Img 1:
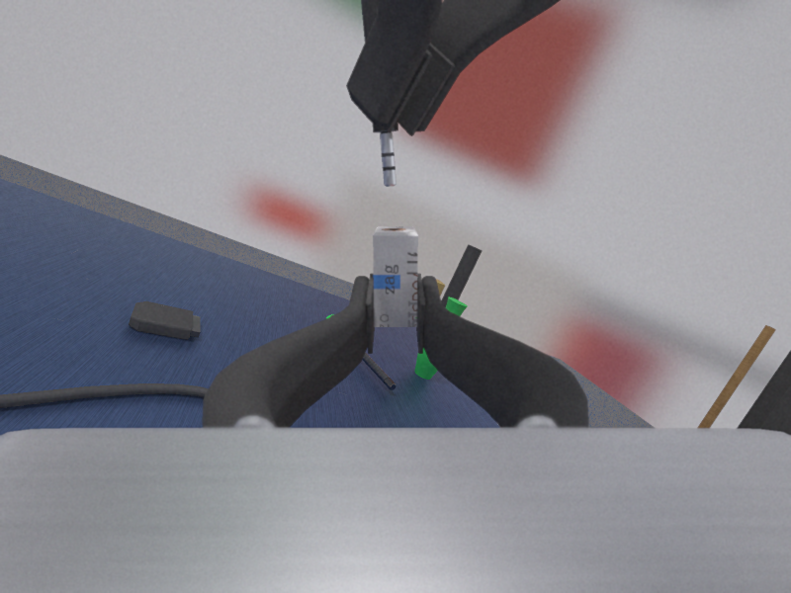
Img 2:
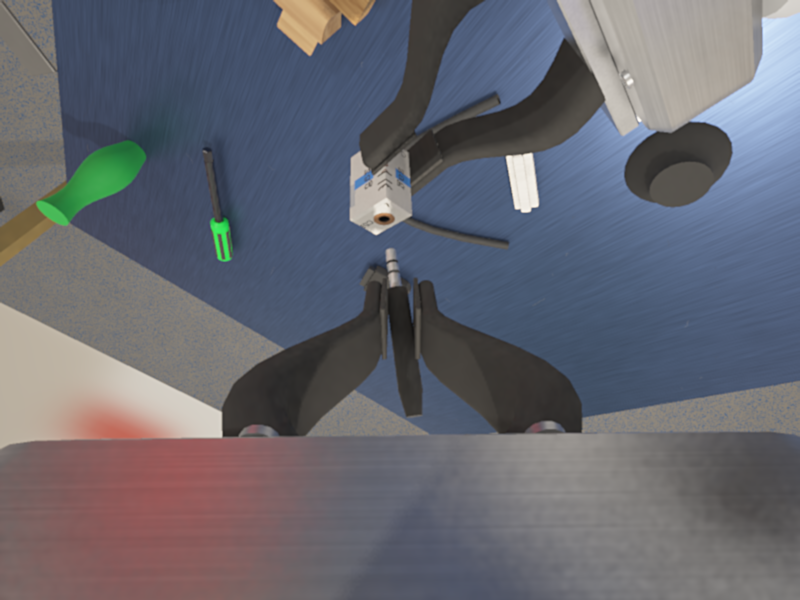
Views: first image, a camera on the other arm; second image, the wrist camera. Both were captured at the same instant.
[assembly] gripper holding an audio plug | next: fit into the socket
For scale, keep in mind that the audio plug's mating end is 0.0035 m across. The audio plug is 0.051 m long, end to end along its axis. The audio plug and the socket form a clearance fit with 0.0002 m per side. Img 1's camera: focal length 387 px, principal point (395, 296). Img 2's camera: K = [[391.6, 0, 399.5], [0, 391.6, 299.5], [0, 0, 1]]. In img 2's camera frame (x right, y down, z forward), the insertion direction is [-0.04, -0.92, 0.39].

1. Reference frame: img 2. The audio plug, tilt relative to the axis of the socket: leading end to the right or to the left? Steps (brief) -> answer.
Leading end at (390, 250)
50 mm back along its center line: (413, 412)
If it were straight, that would be at (395, 413)
The difference has a component of 17.9 px to the right
At about 3.73 px/mm, that's 17.9 / 3.73 = 4.8 mm
Its rear end leans asin(4.8 / 50) = 6° that way, so its leading end points to the left
Answer: left
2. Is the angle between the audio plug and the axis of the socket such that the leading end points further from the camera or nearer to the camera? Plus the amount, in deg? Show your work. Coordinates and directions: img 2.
If it were straight, the audio plug would be seen about 60° from end-on
It's seen about 61° from end-on
Its rear end leans 61 - 60 = 1° further from the camera, so its leading end points nearer to the camera
Answer: 1° nearer
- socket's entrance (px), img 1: (393, 229)
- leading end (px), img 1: (390, 186)
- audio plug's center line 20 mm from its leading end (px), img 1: (383, 106)
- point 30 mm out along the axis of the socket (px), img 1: (393, 116)
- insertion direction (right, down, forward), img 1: [0.00, 0.96, 0.28]
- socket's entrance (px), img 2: (384, 219)
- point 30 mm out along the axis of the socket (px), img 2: (386, 302)
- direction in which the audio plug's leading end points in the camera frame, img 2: [-0.13, -0.92, 0.37]
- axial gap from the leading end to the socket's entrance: 12.1 mm
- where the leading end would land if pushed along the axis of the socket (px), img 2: (389, 218)
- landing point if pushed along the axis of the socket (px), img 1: (390, 230)
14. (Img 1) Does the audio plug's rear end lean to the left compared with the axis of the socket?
yes
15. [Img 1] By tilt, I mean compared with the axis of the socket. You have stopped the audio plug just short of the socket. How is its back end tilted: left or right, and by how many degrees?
Left, 5°
